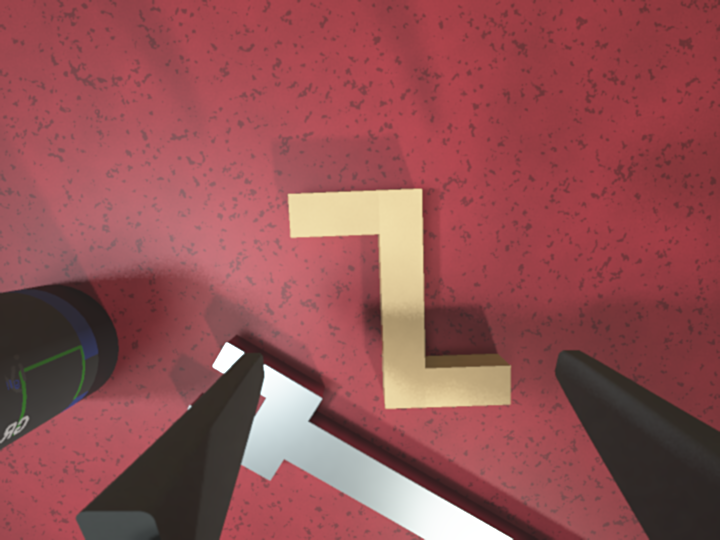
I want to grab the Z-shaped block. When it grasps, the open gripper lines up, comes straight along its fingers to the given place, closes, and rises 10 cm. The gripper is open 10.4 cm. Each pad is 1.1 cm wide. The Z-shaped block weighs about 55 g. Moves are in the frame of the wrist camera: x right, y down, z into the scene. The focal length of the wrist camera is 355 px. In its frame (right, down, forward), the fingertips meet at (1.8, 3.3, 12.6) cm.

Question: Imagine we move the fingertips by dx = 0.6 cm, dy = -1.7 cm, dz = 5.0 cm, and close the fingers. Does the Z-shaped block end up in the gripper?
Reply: Yes.

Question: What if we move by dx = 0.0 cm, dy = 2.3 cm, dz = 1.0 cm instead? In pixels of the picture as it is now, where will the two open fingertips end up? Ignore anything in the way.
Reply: (270, 417) and (542, 415)
